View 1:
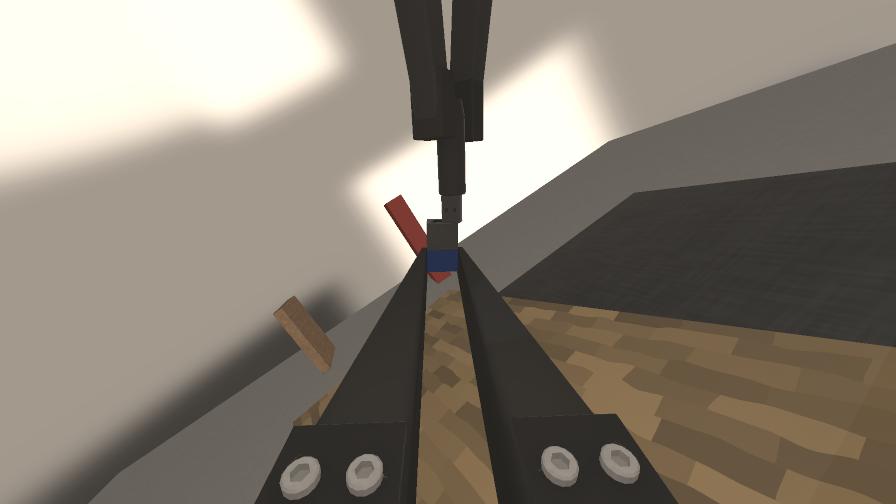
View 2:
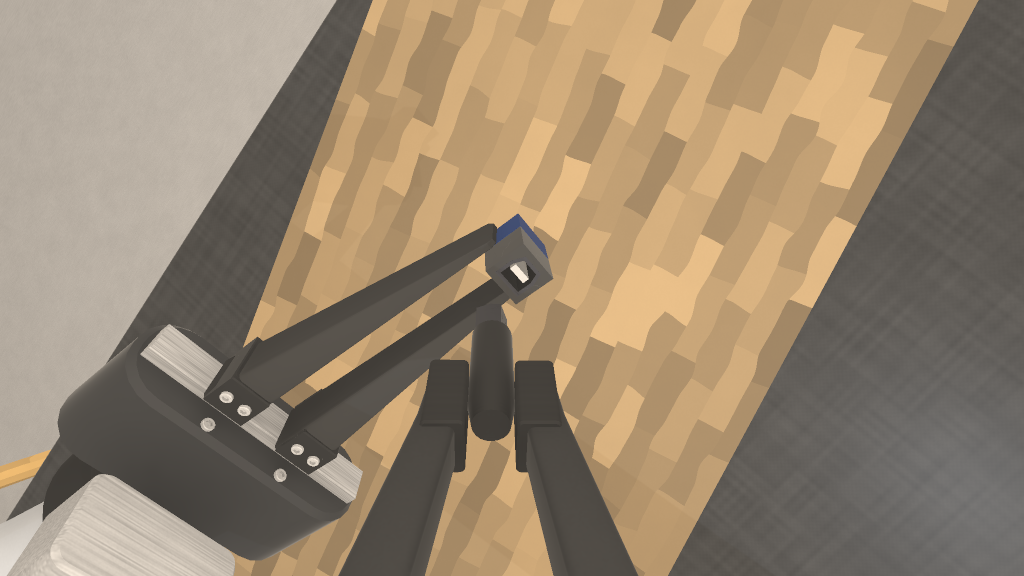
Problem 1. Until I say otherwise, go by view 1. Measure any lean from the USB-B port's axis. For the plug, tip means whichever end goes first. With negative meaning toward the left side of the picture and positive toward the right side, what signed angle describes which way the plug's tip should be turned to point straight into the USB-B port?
-2°
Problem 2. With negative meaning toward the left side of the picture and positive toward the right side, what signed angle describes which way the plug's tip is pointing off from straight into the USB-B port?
+2°
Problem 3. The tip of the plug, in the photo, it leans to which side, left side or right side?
right
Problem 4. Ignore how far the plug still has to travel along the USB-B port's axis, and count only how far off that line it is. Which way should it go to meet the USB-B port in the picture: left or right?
Left
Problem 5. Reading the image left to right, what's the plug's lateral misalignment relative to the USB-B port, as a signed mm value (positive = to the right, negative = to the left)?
+5.3 mm
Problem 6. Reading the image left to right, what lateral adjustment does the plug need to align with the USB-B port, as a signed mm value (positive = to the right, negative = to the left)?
-5.3 mm
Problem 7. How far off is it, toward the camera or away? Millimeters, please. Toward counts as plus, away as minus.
+14.0 mm
